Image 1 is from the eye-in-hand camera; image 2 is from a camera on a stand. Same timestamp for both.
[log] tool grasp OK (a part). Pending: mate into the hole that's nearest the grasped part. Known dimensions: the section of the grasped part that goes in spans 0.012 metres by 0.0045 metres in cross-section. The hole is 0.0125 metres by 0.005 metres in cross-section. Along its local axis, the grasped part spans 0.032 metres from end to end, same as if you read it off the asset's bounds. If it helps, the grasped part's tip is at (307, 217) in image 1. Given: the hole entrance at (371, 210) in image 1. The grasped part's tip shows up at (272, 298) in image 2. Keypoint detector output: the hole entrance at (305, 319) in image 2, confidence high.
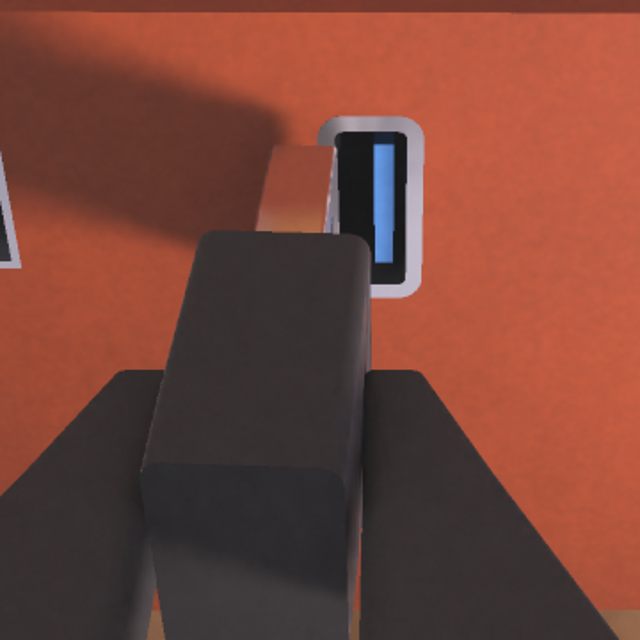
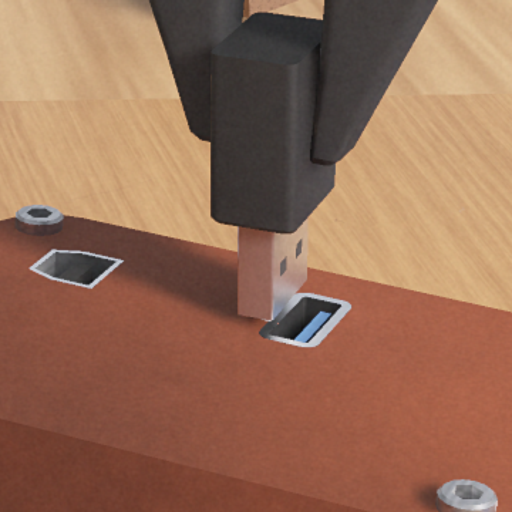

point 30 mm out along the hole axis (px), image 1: (366, 492)
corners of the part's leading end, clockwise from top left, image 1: (270, 142), (337, 144), (341, 287), (279, 285)
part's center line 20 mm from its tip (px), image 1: (275, 408)
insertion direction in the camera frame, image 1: [-0.01, -0.60, 0.80]
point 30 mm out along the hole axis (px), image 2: (328, 77)
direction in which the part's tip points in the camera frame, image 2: [0.01, 0.88, 0.47]
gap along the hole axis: 1.6 mm
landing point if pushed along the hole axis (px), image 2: (271, 310)
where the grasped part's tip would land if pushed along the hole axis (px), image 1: (308, 205)
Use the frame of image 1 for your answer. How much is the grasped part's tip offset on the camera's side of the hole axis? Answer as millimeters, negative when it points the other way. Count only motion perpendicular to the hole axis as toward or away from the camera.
0.1
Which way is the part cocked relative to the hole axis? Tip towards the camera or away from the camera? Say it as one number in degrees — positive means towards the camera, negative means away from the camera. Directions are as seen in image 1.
4
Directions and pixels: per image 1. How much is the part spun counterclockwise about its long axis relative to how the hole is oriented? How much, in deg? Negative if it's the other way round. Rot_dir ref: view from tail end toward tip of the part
0
